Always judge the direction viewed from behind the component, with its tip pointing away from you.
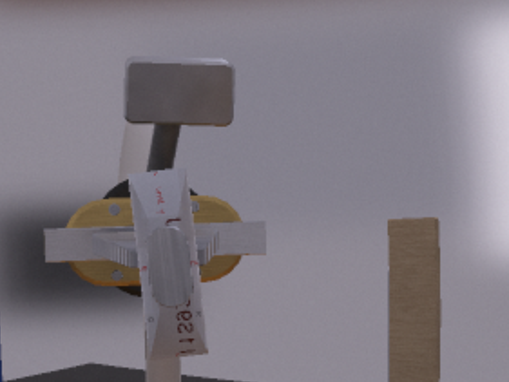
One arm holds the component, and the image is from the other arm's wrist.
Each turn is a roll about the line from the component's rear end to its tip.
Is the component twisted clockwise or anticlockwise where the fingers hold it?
clockwise
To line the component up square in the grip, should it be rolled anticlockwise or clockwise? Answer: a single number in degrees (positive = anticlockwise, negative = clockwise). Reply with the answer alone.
5
